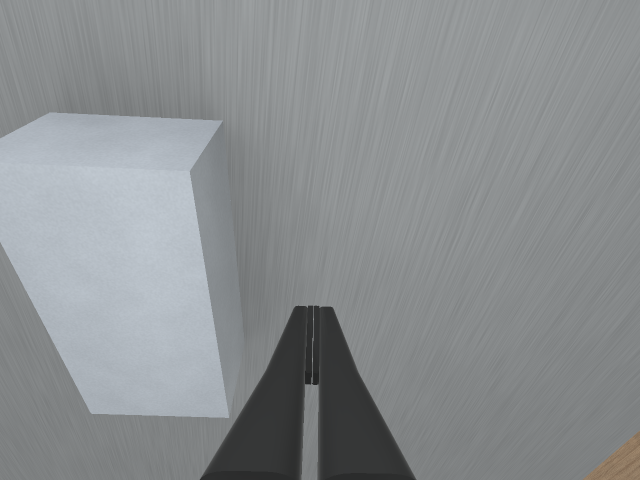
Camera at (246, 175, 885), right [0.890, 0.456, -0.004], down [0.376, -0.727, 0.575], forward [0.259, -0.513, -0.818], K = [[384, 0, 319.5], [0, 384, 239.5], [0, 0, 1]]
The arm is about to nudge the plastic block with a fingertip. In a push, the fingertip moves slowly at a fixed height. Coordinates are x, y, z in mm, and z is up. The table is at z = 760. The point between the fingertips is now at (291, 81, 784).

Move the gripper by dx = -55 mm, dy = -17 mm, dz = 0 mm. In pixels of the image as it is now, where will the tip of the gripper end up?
(153, 290)

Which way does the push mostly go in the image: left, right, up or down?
left

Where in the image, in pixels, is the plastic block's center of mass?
(149, 282)

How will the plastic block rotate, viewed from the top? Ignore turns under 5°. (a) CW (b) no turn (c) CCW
b
